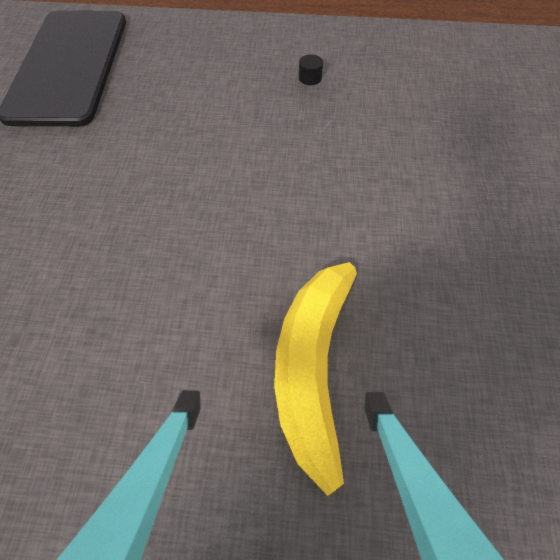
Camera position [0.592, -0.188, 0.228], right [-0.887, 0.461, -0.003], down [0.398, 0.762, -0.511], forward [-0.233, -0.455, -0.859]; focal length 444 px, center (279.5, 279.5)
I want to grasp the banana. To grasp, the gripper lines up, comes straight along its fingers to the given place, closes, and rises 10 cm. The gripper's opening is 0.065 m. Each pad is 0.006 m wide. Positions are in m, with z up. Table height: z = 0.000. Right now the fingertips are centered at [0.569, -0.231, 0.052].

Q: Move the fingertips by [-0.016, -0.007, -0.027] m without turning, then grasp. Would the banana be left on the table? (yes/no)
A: yes

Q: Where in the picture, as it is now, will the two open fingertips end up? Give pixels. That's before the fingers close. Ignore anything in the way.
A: [235, 386] and [376, 388]

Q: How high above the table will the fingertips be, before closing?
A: 0.026 m

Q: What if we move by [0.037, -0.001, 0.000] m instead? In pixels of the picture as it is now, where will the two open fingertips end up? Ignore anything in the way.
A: [108, 443] and [280, 445]

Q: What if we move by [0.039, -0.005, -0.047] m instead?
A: [135, 457] and [272, 458]
